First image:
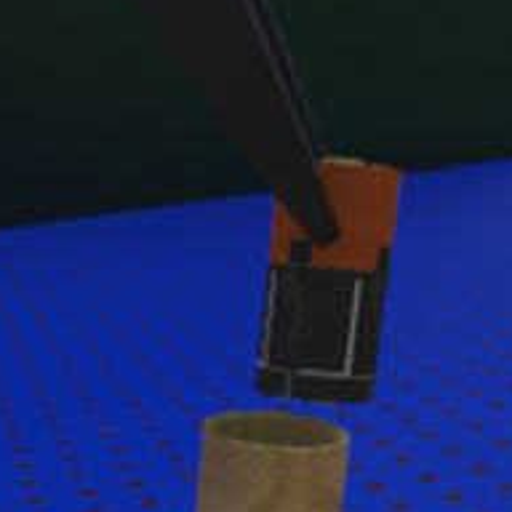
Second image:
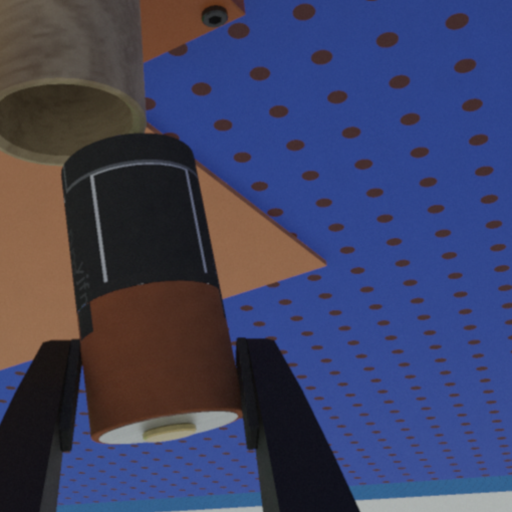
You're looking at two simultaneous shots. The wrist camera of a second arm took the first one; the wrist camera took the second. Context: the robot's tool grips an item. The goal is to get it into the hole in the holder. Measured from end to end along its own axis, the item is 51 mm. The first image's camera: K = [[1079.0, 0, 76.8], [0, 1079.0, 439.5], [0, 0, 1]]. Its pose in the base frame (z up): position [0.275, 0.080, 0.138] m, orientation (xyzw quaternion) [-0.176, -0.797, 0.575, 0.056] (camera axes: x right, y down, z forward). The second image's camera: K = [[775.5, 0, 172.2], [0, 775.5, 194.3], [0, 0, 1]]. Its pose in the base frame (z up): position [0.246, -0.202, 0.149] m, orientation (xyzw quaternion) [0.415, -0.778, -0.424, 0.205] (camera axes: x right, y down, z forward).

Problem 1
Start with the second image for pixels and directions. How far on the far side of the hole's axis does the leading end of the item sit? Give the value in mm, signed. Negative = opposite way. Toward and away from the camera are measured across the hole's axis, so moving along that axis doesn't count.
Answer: 5.9

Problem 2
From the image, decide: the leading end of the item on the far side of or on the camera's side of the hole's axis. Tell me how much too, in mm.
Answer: Far side, 5.9 mm

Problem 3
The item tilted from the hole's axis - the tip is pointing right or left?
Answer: Left
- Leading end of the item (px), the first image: (312, 395)
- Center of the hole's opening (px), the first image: (275, 428)
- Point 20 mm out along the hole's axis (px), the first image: (284, 337)
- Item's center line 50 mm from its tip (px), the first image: (339, 167)
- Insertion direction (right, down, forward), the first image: [-0.04, 0.96, 0.28]
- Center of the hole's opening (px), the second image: (63, 127)
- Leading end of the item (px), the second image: (127, 166)
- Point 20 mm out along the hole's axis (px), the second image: (63, 224)
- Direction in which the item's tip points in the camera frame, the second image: [-0.16, -0.89, 0.42]
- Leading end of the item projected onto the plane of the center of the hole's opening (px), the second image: (126, 142)
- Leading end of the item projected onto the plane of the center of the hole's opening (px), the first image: (310, 418)

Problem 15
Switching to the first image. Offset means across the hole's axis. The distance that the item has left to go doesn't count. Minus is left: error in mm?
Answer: 7.3 mm

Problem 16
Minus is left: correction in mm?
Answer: -7.3 mm

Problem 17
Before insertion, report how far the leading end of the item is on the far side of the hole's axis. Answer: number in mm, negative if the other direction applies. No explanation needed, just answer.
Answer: 11.3
